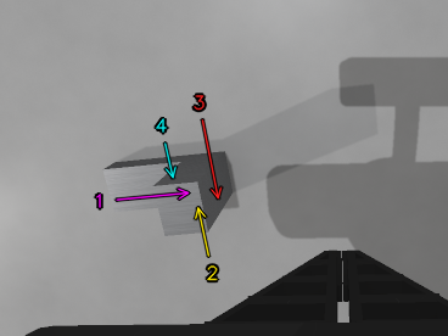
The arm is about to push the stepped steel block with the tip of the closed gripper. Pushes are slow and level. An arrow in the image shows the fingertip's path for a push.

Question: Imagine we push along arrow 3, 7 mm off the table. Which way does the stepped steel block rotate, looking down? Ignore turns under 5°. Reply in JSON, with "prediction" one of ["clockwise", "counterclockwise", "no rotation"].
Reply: {"prediction": "clockwise"}
